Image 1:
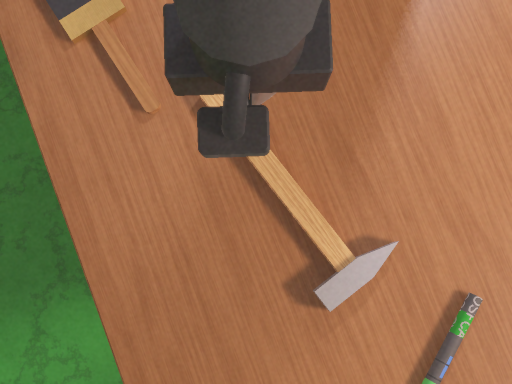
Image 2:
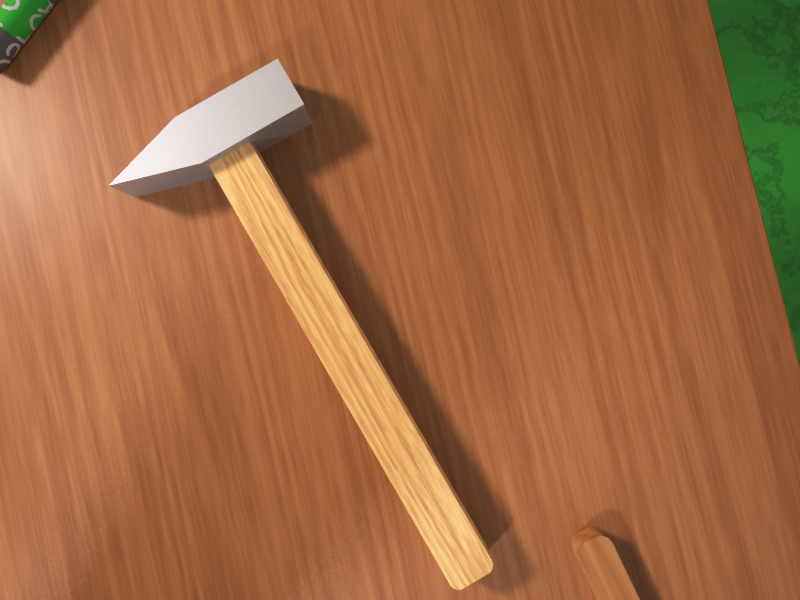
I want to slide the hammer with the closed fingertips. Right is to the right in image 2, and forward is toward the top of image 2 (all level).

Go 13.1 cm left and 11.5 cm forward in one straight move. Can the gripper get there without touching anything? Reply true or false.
true
